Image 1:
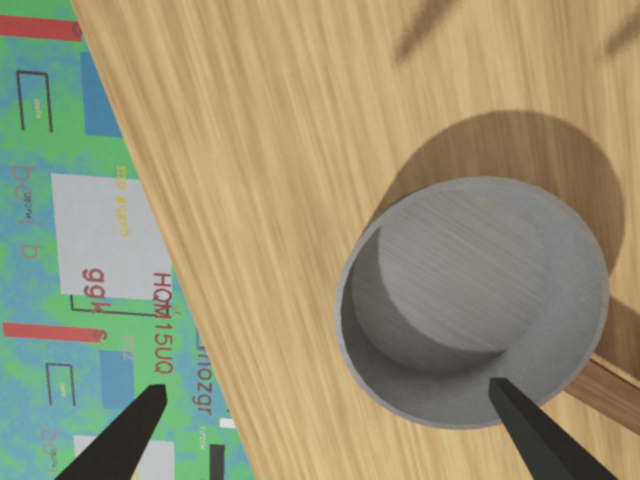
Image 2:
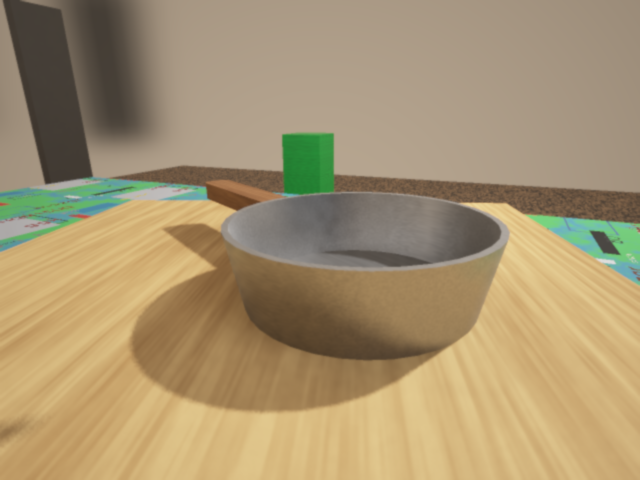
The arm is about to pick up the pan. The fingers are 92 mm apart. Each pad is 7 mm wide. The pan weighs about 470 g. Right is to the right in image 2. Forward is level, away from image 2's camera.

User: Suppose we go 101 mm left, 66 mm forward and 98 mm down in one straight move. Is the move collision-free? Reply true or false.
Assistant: true
